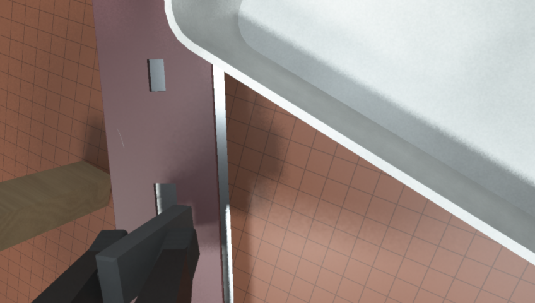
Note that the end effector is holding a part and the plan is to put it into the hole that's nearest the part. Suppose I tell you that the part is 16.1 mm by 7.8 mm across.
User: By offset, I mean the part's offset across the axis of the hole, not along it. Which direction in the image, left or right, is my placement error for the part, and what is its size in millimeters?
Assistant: Right, 10 mm

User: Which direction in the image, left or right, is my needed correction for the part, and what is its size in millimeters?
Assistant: Left, 10 mm

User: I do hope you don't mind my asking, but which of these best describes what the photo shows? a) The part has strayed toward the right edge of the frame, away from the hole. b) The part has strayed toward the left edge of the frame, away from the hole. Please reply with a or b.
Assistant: a

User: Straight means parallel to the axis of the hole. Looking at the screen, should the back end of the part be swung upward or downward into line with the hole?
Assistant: upward

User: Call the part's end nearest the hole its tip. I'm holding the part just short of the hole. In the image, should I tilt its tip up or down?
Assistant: Down

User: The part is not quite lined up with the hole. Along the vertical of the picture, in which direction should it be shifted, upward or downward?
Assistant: Upward

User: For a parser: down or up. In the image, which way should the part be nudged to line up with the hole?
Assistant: up

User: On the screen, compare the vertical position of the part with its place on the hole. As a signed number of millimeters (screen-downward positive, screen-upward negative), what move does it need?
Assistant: -5 mm

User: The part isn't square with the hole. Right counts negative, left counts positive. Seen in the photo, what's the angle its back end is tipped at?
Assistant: 18°

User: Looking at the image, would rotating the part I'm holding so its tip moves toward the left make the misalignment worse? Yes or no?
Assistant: No

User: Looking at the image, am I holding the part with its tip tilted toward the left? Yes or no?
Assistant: No
